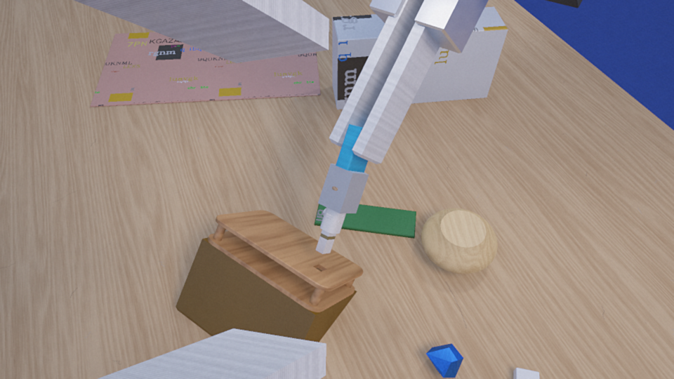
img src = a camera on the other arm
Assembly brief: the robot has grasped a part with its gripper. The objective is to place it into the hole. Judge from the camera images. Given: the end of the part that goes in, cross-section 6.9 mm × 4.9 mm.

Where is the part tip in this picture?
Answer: (322, 251)

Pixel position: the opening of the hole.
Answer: (320, 267)

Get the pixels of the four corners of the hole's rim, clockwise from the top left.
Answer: (312, 266), (319, 264), (327, 269), (321, 271)

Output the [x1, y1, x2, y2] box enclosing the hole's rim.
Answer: [312, 264, 327, 271]

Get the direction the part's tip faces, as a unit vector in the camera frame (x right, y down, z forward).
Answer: [-0.31, 0.94, 0.17]

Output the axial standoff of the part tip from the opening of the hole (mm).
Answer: 9

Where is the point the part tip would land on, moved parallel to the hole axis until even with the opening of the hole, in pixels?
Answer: (316, 265)

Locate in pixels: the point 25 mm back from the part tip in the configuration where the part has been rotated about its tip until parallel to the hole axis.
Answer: (341, 210)

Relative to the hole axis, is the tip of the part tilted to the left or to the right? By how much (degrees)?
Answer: 6° right

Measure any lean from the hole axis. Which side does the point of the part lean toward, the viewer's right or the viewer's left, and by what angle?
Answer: The viewer's right, 6°

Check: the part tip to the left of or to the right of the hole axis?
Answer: left

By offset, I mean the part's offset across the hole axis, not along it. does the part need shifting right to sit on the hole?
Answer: yes

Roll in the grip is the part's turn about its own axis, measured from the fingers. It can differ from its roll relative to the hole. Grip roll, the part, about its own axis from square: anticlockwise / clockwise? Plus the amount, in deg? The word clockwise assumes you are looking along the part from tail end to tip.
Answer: Unclear from this view: somewhere between 30° clockwise and 6° anticlockwise. A closer look or another angle would help.

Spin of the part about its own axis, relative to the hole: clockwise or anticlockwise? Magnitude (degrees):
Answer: Can't tell exactly from this view: probably between 35° clockwise and 1° anticlockwise. I'd look again from closer, or from another side.
